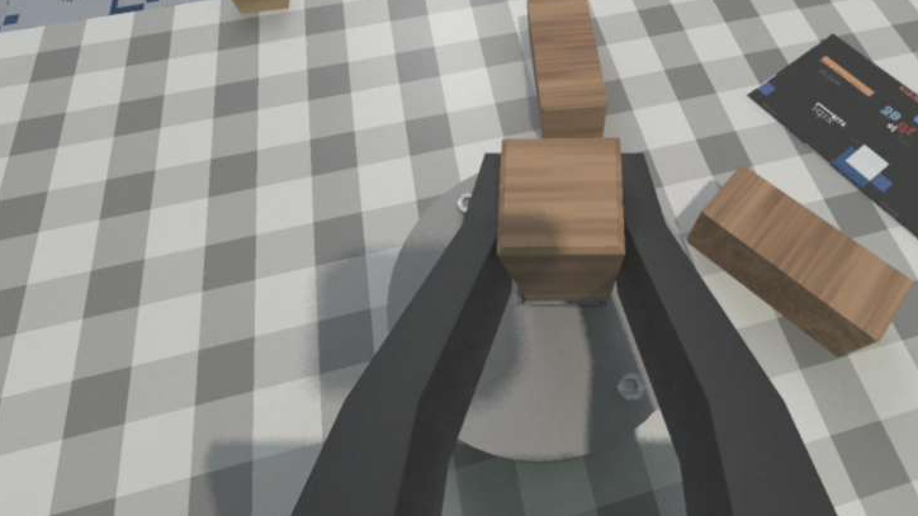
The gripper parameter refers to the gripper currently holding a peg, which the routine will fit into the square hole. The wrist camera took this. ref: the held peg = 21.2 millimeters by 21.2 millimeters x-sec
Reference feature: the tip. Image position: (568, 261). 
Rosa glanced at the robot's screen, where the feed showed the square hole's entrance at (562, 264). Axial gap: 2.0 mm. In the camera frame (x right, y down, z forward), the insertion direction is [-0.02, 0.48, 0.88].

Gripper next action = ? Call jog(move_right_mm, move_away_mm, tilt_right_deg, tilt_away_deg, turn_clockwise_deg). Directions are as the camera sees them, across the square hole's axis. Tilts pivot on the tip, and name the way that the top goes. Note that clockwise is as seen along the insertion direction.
jog(-1.5, -0.2, 2, 9, 0)
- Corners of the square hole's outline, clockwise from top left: (524, 227), (601, 227), (603, 303), (520, 302)
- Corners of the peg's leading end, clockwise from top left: (533, 226), (603, 226), (604, 296), (531, 297)
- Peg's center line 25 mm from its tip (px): (565, 236)
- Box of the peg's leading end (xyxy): [531, 226, 604, 297]
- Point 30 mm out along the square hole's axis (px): (564, 215)
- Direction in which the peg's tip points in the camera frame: [0.03, 0.34, 0.94]
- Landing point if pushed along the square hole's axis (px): (568, 263)
